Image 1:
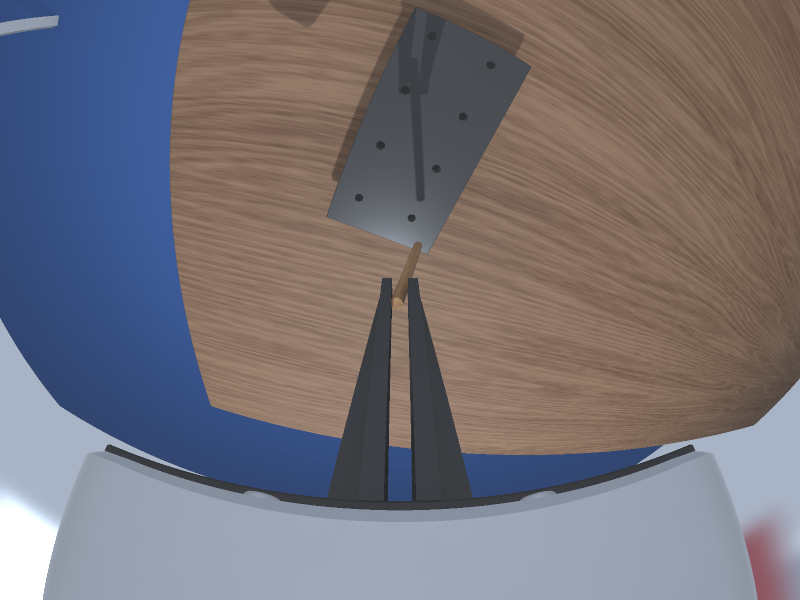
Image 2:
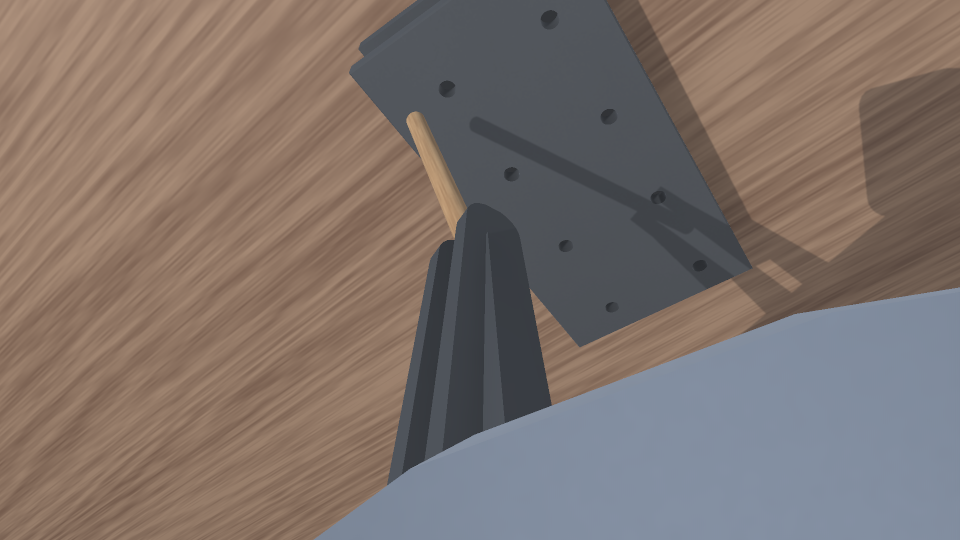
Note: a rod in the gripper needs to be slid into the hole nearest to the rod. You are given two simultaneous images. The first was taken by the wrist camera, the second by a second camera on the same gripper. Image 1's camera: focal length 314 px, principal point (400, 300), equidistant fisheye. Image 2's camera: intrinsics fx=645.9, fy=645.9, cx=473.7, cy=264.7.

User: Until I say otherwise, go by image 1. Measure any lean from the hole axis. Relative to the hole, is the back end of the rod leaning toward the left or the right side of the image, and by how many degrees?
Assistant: Toward the left side, 8 degrees
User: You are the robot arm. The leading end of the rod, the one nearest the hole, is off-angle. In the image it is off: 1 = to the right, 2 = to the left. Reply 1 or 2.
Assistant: 1
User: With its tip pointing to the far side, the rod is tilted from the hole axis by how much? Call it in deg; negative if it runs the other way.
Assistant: 12
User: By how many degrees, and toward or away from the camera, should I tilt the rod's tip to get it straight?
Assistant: 12 degrees, toward the camera.
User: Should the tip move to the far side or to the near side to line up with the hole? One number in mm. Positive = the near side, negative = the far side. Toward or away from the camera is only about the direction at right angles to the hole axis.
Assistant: 6
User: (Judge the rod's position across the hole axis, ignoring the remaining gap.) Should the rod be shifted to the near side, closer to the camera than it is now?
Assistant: Yes
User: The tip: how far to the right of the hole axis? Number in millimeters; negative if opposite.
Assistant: 2
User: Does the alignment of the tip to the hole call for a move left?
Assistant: Yes
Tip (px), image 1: (418, 245)
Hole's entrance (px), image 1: (411, 218)
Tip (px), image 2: (415, 120)
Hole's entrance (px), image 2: (447, 89)
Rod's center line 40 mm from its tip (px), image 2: (456, 214)
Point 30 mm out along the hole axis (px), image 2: (442, 148)
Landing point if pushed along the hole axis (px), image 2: (421, 85)
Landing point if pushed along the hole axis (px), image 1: (416, 228)
